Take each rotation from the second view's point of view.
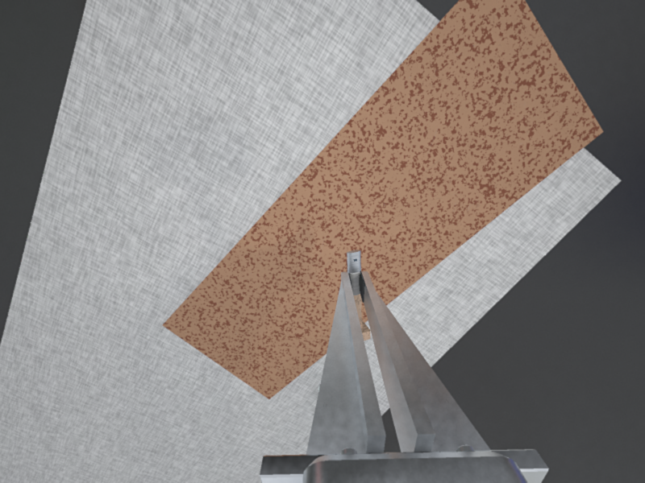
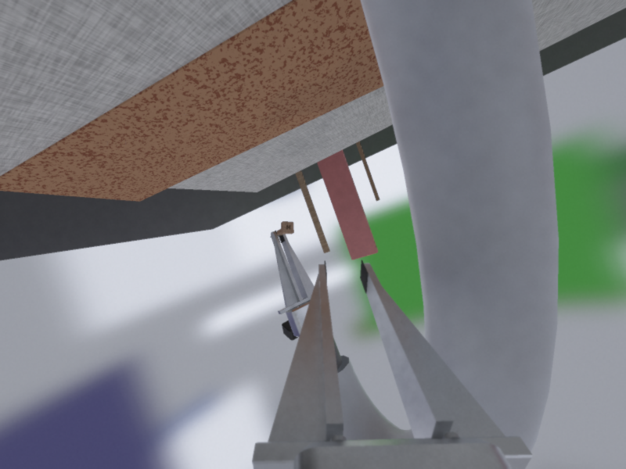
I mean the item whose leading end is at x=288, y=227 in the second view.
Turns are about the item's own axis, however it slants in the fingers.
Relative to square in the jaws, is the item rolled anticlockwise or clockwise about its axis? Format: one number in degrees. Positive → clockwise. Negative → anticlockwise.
18.4

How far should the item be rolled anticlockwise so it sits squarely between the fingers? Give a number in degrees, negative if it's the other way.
18.4
